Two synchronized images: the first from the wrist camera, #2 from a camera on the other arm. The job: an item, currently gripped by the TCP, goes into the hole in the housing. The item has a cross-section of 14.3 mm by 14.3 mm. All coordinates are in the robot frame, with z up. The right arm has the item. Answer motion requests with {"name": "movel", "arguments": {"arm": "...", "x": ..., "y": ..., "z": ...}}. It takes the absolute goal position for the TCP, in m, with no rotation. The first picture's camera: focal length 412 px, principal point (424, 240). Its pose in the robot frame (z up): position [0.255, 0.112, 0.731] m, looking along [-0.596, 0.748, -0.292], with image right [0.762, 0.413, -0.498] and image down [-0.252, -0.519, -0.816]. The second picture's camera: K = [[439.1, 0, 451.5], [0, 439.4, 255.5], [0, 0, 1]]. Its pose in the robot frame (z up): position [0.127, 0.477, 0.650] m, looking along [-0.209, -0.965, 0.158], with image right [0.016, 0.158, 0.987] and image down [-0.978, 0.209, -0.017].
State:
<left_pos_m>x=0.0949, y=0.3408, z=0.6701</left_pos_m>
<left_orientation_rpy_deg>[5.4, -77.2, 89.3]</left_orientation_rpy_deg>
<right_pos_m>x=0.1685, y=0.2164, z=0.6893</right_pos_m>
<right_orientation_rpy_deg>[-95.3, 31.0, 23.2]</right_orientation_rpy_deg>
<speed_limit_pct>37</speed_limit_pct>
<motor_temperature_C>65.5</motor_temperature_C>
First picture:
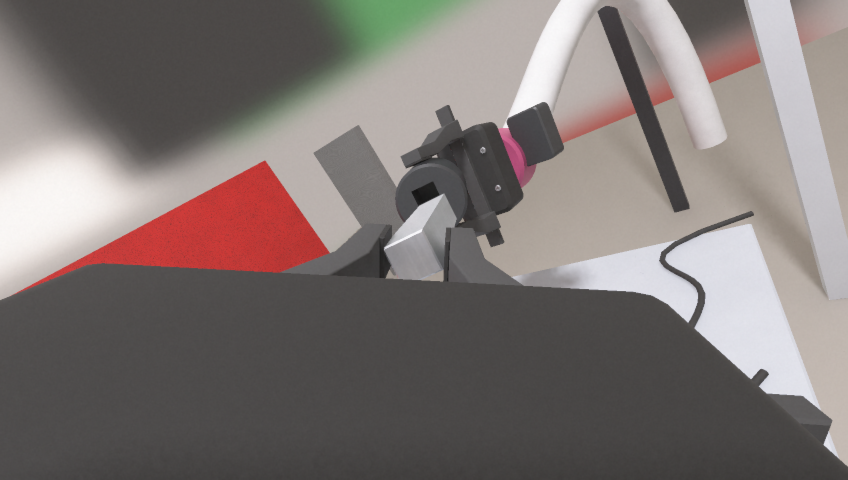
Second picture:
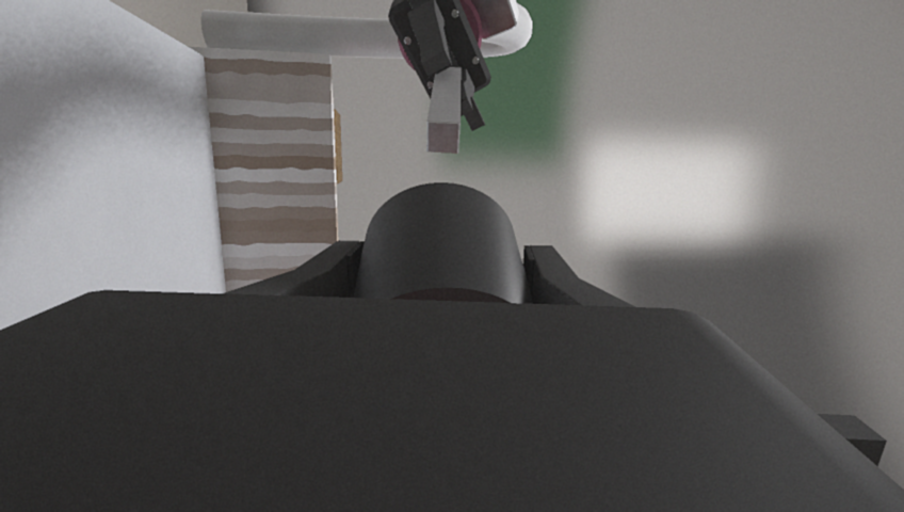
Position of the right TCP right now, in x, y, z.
x=0.1685, y=0.2164, z=0.6893
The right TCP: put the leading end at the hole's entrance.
{"name": "movel", "arguments": {"arm": "right", "x": 0.1302, "y": 0.2694, "z": 0.6846}}
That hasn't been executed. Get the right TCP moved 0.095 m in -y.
{"name": "movel", "arguments": {"arm": "right", "x": 0.1685, "y": 0.1214, "z": 0.6893}}
